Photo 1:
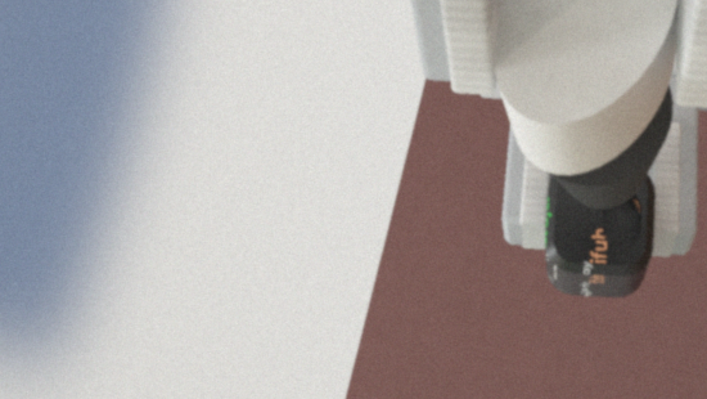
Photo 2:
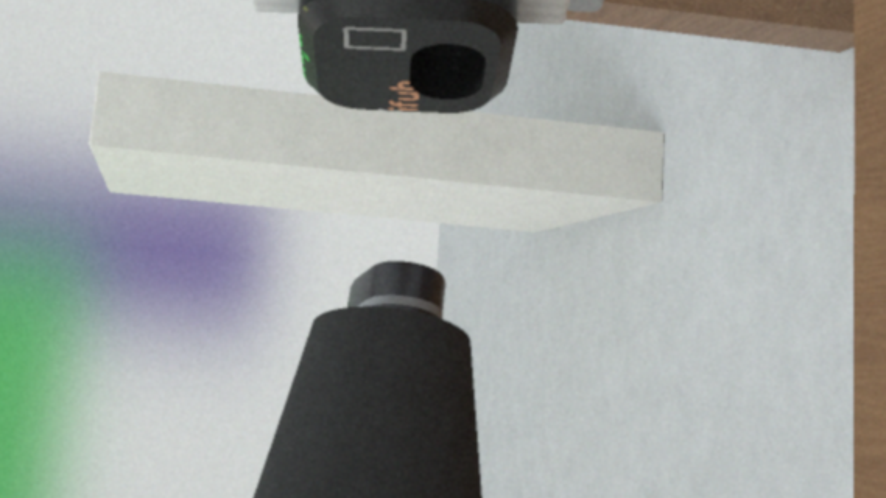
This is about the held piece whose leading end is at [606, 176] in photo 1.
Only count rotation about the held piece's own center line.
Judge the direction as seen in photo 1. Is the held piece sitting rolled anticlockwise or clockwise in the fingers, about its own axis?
clockwise
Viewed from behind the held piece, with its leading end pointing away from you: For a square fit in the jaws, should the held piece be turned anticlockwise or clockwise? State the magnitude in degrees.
anticlockwise, 23°
